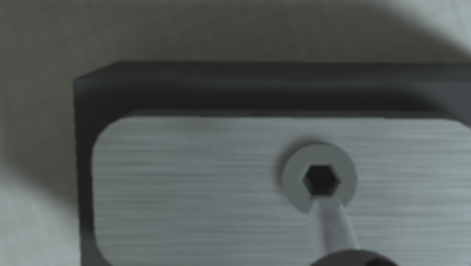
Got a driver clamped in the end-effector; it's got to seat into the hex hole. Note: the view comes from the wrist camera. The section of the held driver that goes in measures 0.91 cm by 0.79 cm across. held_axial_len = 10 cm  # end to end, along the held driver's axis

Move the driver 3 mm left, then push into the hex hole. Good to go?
Not yet. Tilt the driver's back end 6° left, pivoting on its tip. Then make that move, and guide it straight in.

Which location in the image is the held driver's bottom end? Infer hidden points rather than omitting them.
(327, 214)

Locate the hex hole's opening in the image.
(319, 180)

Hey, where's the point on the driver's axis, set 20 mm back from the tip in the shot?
(333, 240)

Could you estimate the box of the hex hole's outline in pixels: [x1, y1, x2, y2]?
[302, 165, 336, 196]

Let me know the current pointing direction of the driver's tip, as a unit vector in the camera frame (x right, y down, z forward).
[-0.11, -0.18, 0.98]

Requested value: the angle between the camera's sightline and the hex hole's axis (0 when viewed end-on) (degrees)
13

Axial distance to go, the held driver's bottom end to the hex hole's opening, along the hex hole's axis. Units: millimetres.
Hard to tell from nearly end-on: roughly 28 to 55 mm. A side view would settle it.

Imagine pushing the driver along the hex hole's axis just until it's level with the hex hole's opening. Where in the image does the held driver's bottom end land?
(332, 180)
